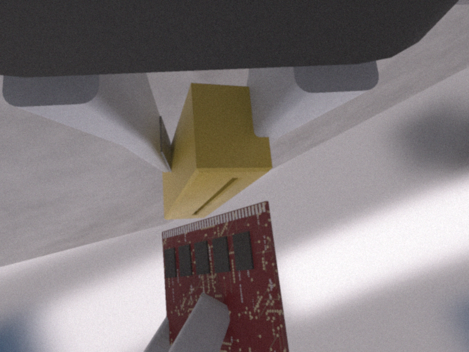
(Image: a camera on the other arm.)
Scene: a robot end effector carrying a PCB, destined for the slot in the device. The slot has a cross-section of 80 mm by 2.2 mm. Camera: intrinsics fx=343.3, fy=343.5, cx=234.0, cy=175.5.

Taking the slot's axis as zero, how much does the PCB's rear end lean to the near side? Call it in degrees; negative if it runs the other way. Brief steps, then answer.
If it were straight, the PCB would be seen about 83° from end-on
It's seen about 82° from end-on
Its rear end leans 83 - 82 = 1° to the near side, so its leading end points to the far side
Answer: 1
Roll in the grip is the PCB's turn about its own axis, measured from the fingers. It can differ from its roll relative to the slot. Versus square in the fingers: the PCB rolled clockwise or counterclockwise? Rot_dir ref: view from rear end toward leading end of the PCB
Clockwise
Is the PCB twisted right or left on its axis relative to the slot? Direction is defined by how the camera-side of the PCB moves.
Right
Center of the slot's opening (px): (210, 201)
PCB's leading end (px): (205, 219)
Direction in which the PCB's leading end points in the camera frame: [-0.11, -0.96, 0.26]
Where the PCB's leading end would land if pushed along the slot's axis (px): (204, 206)
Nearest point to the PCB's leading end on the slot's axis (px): (211, 214)
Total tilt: 2°
